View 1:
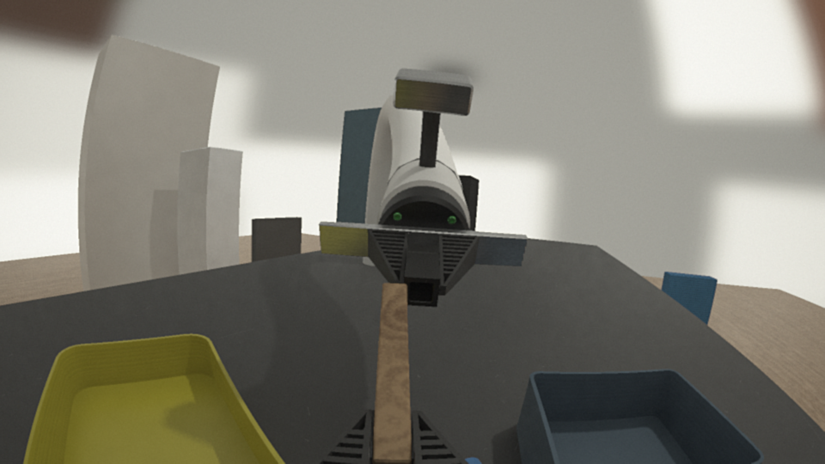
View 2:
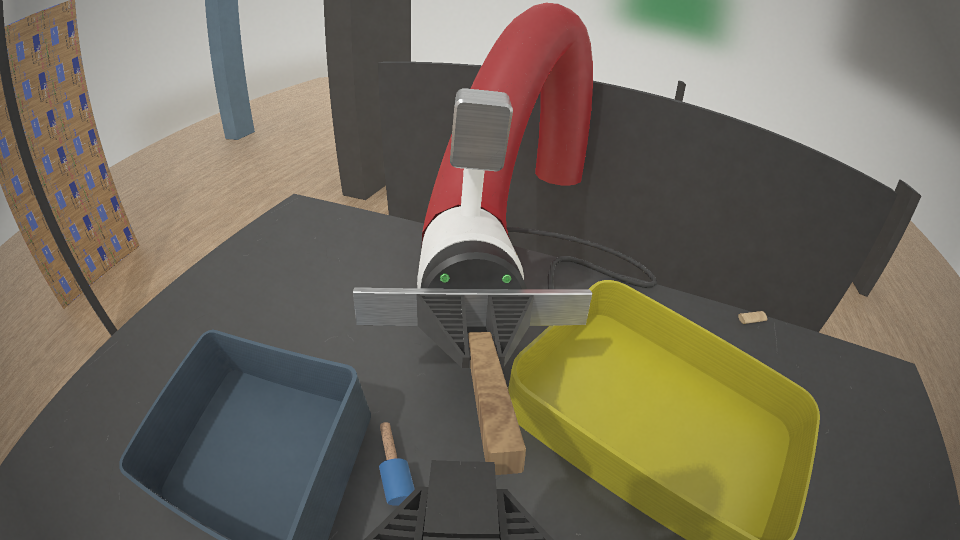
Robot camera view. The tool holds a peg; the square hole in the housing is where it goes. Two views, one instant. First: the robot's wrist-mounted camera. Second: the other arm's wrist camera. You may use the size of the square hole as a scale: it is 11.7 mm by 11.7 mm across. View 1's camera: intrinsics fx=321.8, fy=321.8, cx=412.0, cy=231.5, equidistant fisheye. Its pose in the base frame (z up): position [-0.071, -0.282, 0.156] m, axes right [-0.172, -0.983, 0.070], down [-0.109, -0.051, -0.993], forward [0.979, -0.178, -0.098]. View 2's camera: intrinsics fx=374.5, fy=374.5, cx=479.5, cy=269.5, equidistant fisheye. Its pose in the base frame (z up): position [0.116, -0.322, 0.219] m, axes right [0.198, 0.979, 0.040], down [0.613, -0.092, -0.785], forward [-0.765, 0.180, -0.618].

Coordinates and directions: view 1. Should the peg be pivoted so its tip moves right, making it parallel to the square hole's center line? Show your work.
Tip at (394, 291)
50 mm back along its center line: (392, 378)
If it were straight, that would be at (381, 372)
The difference has a component of 11.1 px right
At about 2.79 px/mm, that's 11.1 / 2.79 = 4.0 mm
Its tail end leans asin(4.0 / 50) = 5° that way, so its tip points left
Final answer: yes

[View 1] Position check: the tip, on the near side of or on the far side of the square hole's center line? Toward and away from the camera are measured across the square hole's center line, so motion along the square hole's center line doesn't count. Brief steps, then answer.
View 1: tip at (394, 291), square hole at (421, 292)
View 2: tip at (506, 463), square hole at (462, 480)
Let g be the gap along the axis, d the offset away from view 1's camera, and s the offset to the right in view 1
s ≈ -13.0 mm
In view 1 it looks 0.2 mm out along the axis: 0.59 g + 0.8 d + 0.06 s = 0.2
In view 2 it looks 5.4 mm out along the axis: 0.77 g - 0.63 d - 0.02 s = 5.4
Solving: g = 4.8 mm, d = -2.3 mm
Final answer: near side

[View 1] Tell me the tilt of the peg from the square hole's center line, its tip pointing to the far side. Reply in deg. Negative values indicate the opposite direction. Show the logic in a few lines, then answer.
Tip at (394, 291)
50 mm back along its center line: (392, 378)
If it were straight, that would be at (381, 372)
The difference has a component of 4.9 px to the far side
At about 1.68 px/mm, that's 4.9 / 1.68 = 2.9 mm
Its tail end leans asin(2.9 / 50) = 3° that way, so its tip points to the near side
Final answer: -3
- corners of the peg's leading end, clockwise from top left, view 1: (384, 283), (405, 284), (403, 299), (383, 298)
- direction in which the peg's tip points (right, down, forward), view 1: [-0.03, -0.49, 0.87]
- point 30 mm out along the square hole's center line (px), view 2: (464, 416)
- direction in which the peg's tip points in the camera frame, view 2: [0.10, 0.26, -0.96]
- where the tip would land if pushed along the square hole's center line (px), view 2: (507, 475)
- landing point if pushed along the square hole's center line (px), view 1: (395, 286)
